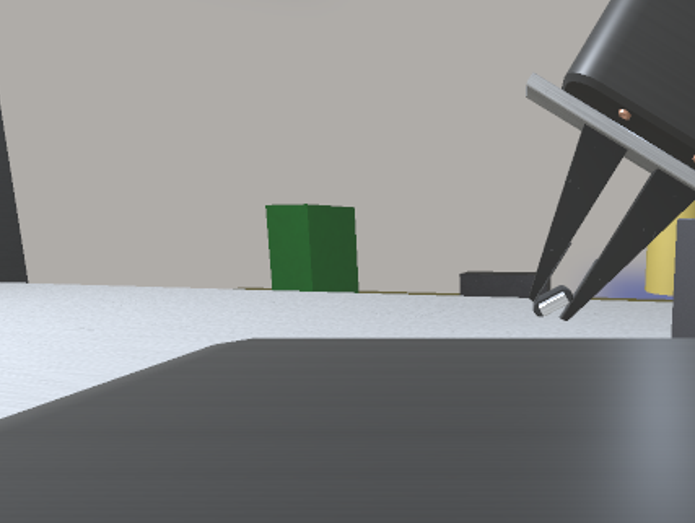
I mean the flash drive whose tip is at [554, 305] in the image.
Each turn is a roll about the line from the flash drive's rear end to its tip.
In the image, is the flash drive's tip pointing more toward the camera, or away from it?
toward

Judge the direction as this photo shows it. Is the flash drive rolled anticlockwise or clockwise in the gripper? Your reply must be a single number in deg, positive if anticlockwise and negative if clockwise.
-30

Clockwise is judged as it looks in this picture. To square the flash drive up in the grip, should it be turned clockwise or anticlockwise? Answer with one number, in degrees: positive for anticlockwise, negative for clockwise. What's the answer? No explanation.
+30

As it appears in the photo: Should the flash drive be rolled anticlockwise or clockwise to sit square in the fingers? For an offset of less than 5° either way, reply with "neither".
anticlockwise

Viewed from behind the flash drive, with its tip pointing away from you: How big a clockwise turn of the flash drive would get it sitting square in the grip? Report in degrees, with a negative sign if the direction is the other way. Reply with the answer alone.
+30
